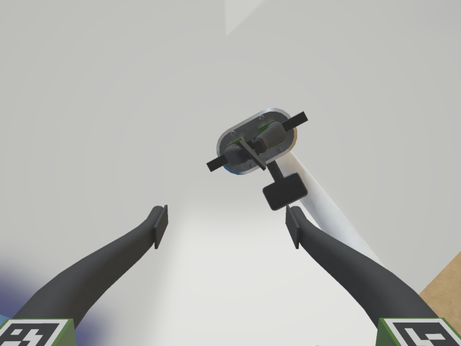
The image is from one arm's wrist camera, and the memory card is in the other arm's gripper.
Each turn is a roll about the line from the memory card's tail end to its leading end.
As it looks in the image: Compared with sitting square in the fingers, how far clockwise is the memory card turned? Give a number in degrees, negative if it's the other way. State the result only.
-17
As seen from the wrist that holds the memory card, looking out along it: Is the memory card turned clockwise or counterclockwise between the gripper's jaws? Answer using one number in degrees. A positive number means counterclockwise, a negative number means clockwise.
-17
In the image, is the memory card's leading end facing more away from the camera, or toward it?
Toward
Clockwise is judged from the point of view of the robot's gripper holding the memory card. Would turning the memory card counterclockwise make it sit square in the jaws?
Yes
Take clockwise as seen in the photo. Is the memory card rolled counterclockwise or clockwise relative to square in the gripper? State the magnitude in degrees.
17° counterclockwise
